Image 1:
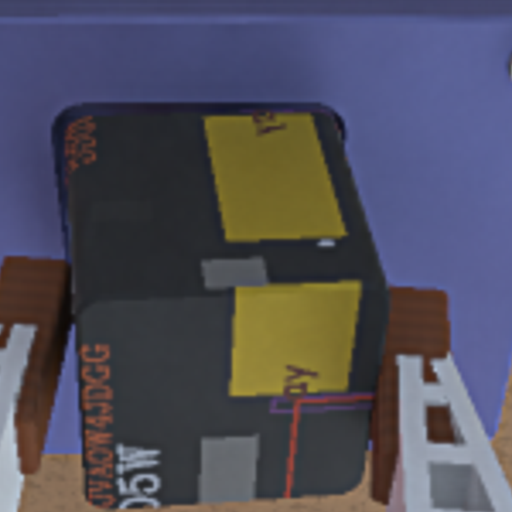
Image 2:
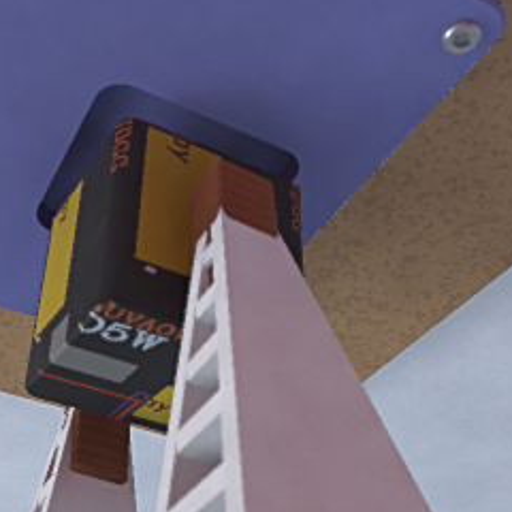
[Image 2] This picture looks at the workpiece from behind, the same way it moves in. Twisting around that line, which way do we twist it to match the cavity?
Counterclockwise.

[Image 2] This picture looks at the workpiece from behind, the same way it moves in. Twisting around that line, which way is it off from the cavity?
Clockwise.

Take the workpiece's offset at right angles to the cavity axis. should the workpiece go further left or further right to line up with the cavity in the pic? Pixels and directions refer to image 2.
further left

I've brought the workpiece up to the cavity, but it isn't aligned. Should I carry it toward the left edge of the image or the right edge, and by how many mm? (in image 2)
The left edge, 2 mm

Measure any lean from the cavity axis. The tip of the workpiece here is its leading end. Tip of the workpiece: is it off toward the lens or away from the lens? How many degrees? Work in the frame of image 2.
Toward the lens, 6°

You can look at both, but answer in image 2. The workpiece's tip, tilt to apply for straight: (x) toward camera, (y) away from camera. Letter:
y
